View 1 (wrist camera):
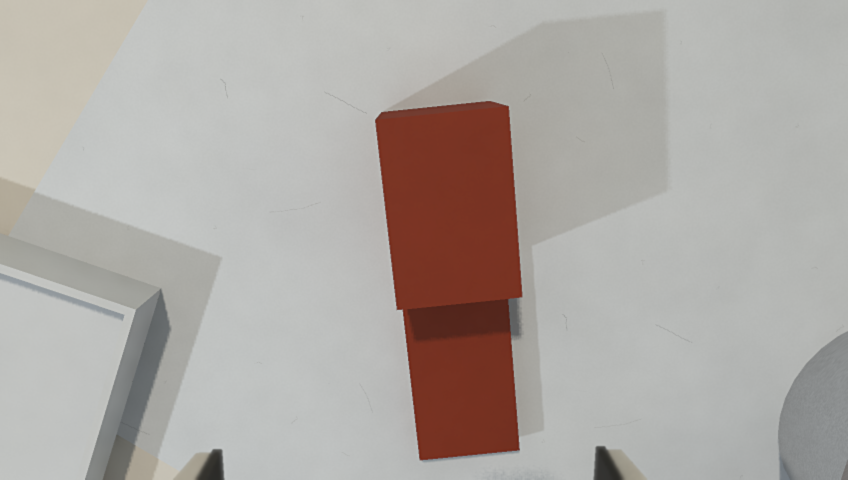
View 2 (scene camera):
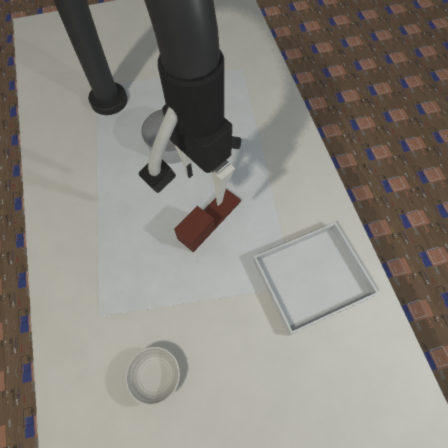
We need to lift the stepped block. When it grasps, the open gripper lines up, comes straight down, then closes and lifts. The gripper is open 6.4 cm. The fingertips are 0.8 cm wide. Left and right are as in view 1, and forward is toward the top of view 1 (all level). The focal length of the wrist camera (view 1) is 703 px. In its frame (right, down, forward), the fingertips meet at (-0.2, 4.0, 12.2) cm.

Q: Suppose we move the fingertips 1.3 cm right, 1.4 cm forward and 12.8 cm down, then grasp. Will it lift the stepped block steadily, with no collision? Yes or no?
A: Yes

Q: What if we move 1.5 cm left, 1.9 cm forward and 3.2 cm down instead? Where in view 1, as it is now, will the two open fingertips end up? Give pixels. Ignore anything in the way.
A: (183, 306) and (487, 305)

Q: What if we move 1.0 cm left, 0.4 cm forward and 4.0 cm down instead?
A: (222, 360) and (504, 358)

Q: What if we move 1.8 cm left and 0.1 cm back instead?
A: (117, 475) and (488, 472)
